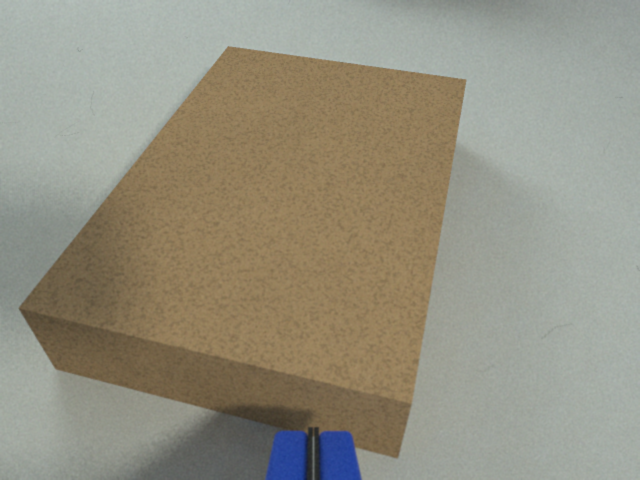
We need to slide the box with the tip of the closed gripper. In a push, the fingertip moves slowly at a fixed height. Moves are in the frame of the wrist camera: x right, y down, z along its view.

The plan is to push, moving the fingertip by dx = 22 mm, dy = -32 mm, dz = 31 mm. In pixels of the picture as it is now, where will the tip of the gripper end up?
[400, 284]

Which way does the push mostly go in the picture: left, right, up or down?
up

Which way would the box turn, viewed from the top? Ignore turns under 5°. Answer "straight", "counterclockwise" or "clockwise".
counterclockwise
